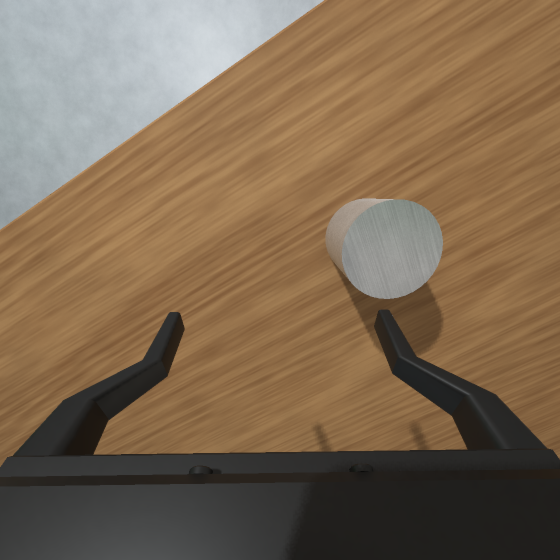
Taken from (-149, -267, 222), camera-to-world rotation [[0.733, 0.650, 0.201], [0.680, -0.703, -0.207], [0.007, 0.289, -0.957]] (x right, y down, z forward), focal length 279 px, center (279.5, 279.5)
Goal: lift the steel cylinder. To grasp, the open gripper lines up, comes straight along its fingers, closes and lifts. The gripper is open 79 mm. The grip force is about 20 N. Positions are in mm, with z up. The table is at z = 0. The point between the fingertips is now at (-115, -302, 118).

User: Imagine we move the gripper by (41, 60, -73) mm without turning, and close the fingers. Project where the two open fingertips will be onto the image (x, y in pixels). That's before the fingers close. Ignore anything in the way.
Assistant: (327, 248) and (450, 247)

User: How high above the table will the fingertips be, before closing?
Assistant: 45 mm

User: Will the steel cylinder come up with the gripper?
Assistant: Yes

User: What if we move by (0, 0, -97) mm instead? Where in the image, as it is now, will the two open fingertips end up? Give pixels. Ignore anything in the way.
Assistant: (225, 265) and (331, 263)

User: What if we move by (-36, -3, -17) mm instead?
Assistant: (126, 259) and (304, 257)

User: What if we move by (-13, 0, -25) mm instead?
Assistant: (178, 283) and (341, 281)

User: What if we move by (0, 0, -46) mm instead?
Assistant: (209, 286) and (348, 284)

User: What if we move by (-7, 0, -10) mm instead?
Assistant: (177, 302) and (358, 300)

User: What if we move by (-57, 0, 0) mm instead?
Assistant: (58, 225) and (273, 223)

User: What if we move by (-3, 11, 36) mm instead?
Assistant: (154, 342) and (443, 339)

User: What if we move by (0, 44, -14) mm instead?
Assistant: (256, 237) and (443, 234)
